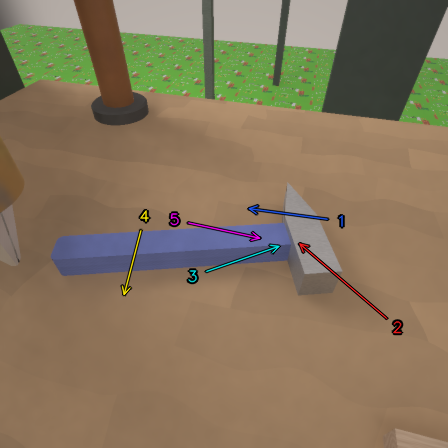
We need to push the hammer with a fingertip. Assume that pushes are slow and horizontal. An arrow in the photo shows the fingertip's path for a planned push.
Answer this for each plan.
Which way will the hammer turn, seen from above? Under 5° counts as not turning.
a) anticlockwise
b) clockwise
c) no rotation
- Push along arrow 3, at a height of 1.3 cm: b
